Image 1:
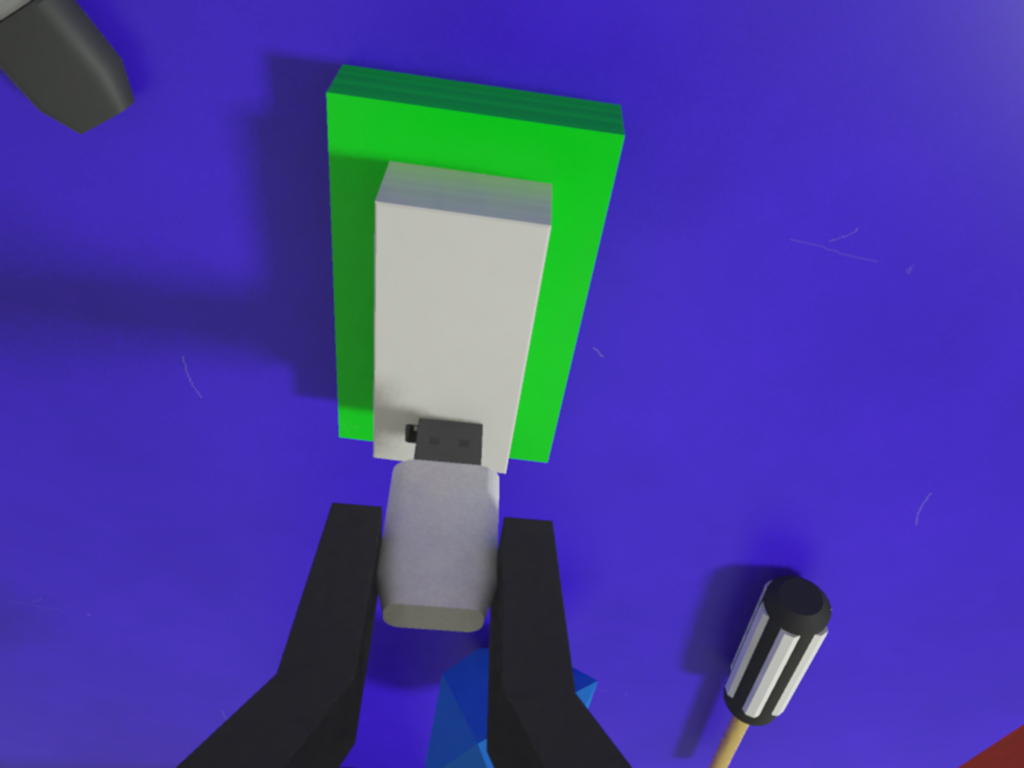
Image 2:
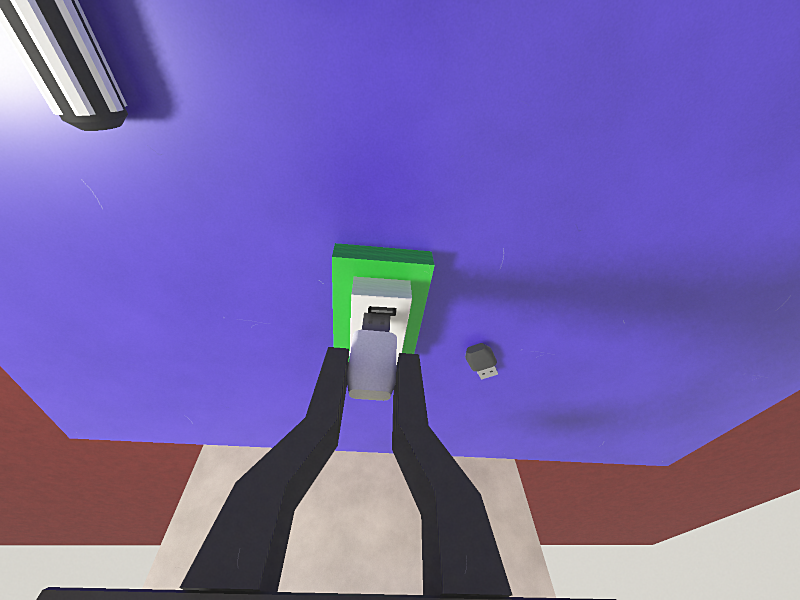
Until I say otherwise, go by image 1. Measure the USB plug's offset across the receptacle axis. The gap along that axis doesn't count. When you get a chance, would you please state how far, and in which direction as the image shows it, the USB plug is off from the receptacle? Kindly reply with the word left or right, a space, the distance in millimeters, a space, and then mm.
right 2.0 mm
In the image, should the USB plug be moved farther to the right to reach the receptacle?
No
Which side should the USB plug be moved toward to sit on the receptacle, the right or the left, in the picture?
left
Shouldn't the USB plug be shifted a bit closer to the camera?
No
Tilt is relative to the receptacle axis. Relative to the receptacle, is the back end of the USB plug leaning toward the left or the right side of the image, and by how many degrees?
Toward the right side, 2.5 degrees
